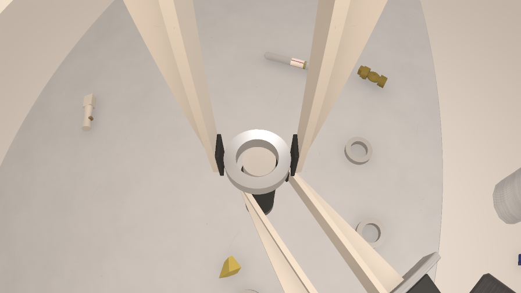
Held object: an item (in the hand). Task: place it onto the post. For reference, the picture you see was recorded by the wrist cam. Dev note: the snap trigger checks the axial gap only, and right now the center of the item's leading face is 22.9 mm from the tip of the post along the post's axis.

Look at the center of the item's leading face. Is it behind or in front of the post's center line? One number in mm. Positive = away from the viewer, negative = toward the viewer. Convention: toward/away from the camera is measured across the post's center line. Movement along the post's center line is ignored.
-13.5
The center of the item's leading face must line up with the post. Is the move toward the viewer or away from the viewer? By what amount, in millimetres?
13.5 mm away
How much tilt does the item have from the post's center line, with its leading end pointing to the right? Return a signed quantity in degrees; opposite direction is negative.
0
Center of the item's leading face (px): (257, 164)
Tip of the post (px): (259, 160)
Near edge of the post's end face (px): (259, 176)
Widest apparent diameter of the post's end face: 34 px
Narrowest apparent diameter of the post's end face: 30 px
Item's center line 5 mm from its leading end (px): (257, 160)
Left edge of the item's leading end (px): (225, 164)
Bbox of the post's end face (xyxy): [242, 145, 276, 176]
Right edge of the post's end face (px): (276, 160)
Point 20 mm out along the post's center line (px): (259, 145)
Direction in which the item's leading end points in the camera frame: [0.00, 0.52, 0.86]
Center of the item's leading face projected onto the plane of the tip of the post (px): (257, 179)
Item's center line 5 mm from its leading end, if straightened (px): (257, 160)
